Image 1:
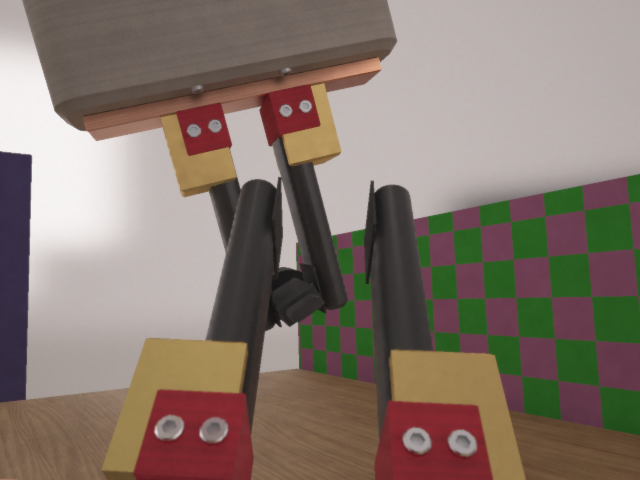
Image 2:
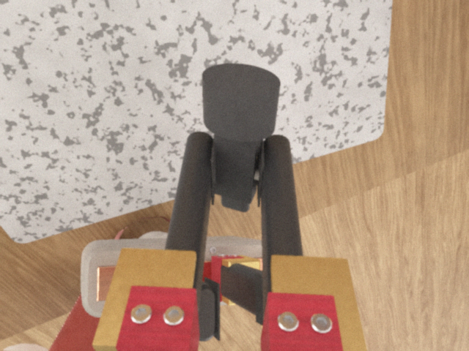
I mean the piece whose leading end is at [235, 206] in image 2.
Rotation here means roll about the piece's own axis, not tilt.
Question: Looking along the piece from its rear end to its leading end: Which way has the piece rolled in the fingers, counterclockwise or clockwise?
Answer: clockwise

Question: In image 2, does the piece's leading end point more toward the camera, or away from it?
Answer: away
